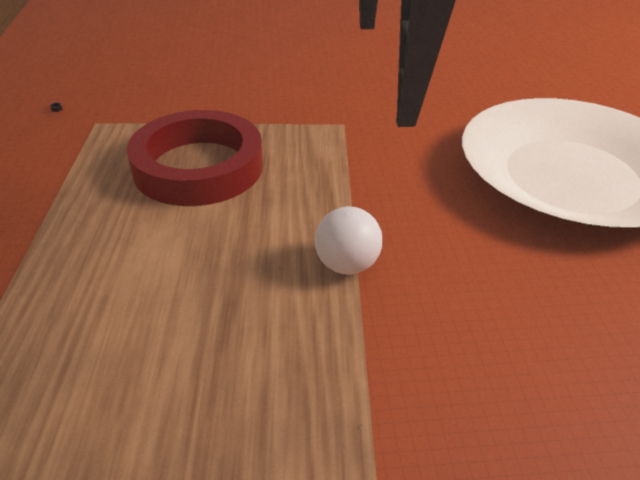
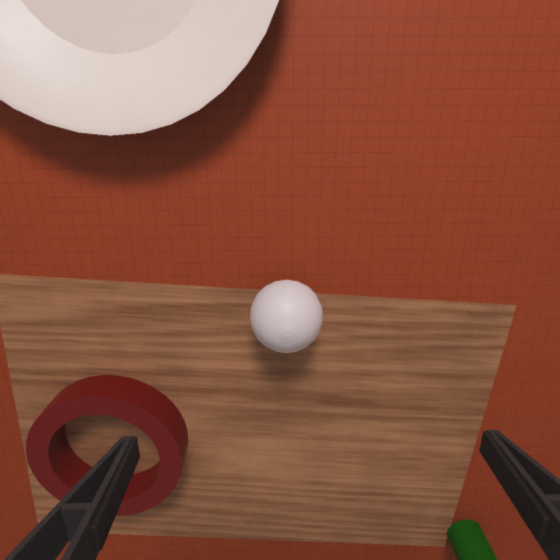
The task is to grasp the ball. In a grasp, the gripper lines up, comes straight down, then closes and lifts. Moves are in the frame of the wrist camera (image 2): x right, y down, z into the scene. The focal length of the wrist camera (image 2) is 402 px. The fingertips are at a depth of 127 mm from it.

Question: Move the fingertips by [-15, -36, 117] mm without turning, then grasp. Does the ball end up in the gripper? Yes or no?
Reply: Yes
